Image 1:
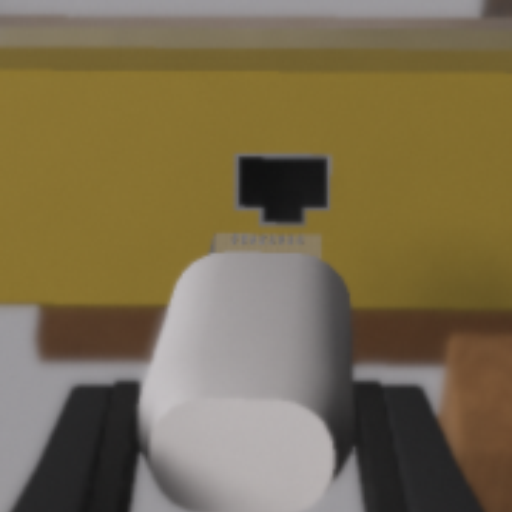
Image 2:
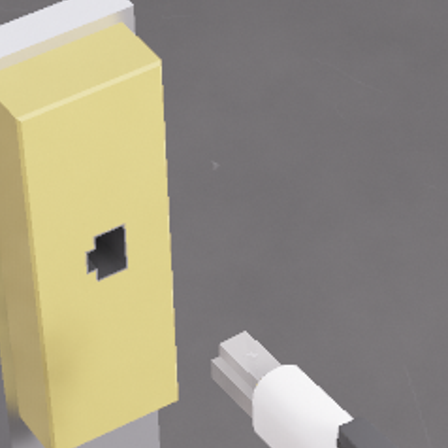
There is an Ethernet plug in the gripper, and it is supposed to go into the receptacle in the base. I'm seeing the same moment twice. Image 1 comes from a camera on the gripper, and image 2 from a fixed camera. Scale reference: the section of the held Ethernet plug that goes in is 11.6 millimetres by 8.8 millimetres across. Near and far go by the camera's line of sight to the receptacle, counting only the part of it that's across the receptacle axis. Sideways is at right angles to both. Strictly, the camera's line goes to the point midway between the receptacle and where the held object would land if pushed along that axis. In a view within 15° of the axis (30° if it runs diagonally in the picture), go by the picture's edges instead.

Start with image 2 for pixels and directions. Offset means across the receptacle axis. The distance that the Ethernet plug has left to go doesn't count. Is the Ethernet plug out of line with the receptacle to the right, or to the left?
right
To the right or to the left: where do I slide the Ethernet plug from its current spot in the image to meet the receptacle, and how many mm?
To the left, 3.9 mm
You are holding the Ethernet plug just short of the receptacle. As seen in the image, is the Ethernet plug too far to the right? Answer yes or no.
Yes
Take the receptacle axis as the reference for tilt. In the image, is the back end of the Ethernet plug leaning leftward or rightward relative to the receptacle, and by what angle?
Rightward, 3°
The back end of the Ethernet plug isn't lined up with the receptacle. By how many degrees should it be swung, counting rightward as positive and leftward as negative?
-3°
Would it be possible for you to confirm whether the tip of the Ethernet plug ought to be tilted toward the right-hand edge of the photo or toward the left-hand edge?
It ought to be tilted toward the right-hand edge.
